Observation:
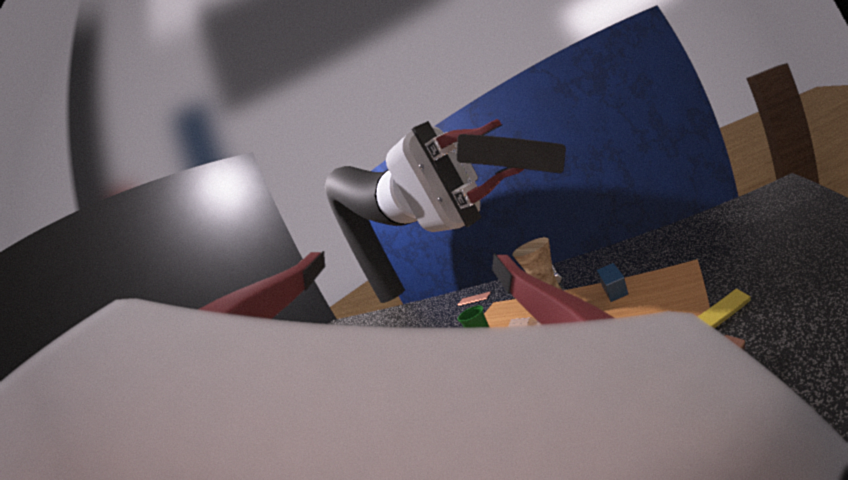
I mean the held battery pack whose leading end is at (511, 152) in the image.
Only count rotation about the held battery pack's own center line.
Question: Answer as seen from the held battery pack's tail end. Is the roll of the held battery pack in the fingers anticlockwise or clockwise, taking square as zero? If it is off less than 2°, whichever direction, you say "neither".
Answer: Anticlockwise
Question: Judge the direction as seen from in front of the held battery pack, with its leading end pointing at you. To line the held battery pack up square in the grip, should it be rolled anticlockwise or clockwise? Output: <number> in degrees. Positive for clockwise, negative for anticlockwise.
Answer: -32
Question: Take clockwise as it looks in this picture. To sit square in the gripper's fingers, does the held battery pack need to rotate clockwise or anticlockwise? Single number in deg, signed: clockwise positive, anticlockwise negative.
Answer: -32
